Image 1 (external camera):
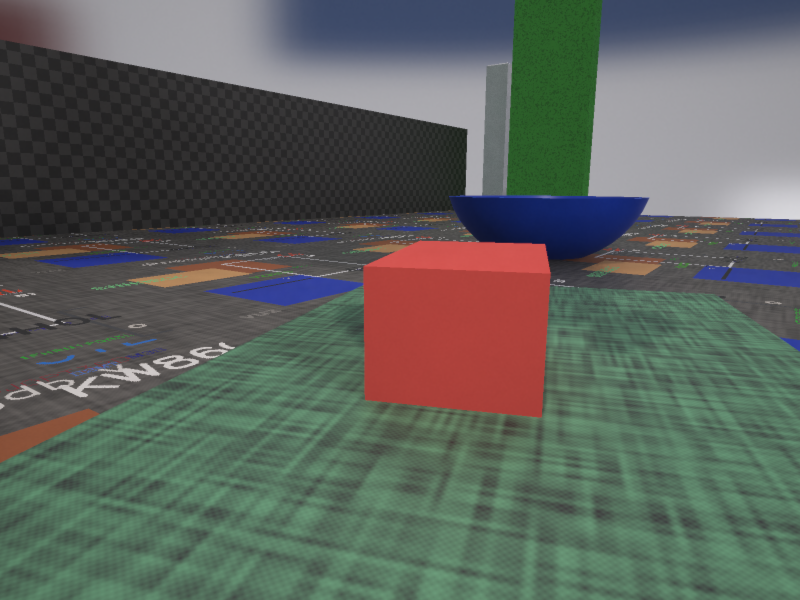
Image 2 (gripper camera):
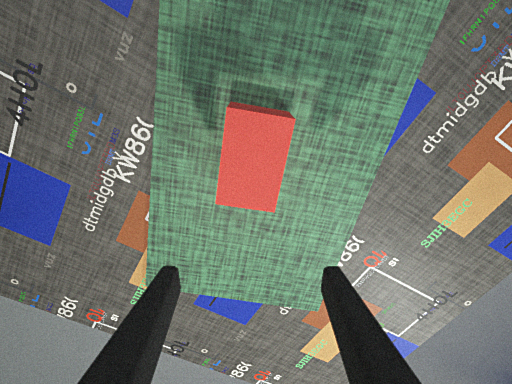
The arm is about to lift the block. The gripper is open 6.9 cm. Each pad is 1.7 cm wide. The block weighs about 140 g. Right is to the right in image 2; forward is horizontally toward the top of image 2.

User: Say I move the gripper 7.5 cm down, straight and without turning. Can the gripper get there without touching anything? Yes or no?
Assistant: Yes

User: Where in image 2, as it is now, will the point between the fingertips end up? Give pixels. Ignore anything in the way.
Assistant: (251, 206)
